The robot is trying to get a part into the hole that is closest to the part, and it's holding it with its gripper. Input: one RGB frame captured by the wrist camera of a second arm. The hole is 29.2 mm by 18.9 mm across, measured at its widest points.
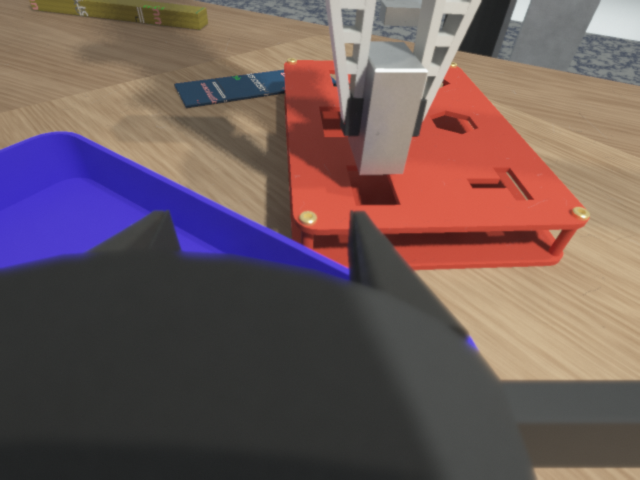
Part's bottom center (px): [373, 156]
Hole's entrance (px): [372, 184]
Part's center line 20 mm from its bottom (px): [381, 111]
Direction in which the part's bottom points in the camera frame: [-0.05, 0.72, 0.69]
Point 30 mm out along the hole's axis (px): [383, 120]
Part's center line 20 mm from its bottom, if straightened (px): [381, 111]
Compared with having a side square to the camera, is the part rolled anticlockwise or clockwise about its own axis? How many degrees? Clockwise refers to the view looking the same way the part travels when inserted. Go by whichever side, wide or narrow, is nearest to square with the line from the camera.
18 deg anticlockwise
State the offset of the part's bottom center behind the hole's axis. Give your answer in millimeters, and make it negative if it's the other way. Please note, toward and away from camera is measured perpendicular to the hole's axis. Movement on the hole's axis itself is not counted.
5
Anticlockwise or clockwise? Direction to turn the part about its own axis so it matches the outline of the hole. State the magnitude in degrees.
2 deg clockwise
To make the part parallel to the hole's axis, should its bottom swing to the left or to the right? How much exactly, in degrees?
0 deg
